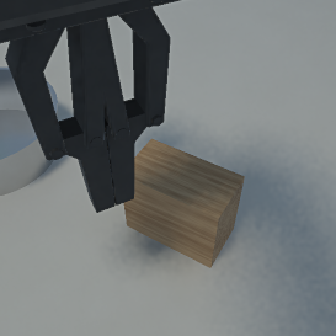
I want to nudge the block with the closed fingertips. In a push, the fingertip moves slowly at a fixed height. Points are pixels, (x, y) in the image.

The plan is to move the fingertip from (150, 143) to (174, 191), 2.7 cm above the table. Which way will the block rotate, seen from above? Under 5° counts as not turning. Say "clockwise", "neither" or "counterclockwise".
counterclockwise
